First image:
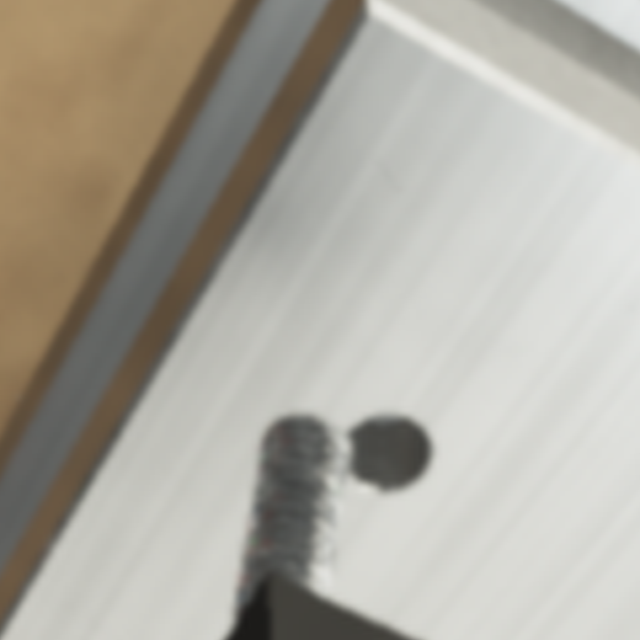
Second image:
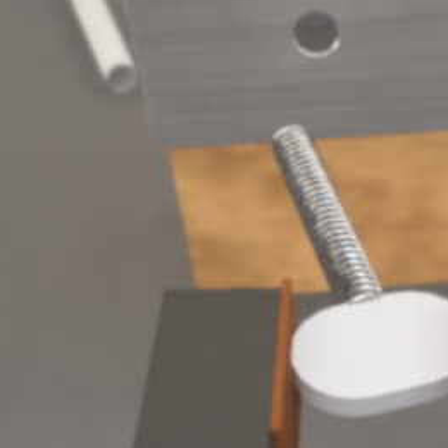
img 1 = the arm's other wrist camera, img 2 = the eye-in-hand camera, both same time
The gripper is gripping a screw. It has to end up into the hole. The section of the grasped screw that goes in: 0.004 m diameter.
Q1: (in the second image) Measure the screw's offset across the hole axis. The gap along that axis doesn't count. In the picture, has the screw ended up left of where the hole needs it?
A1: Yes
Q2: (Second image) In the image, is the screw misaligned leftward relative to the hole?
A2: Yes
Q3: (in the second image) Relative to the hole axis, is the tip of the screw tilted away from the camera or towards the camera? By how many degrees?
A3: towards, 1°
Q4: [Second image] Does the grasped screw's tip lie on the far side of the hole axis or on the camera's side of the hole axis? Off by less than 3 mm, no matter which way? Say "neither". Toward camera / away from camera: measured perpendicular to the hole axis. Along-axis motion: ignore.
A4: far side
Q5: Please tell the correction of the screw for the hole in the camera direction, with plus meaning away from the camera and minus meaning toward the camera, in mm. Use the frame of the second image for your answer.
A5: -7 mm
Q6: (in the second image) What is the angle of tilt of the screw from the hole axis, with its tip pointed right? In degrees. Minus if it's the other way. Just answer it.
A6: -12
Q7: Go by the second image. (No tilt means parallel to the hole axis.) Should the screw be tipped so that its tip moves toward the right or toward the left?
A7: Its tip should move toward the right.
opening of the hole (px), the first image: (386, 454)
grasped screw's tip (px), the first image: (305, 443)
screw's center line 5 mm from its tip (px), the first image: (292, 528)
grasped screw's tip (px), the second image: (290, 142)
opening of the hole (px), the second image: (316, 34)
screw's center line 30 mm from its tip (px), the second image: (384, 354)
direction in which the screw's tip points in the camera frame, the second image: [-0.31, -0.72, 0.62]
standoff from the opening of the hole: 8 mm
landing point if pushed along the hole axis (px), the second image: (287, 96)
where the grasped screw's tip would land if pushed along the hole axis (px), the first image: (304, 339)
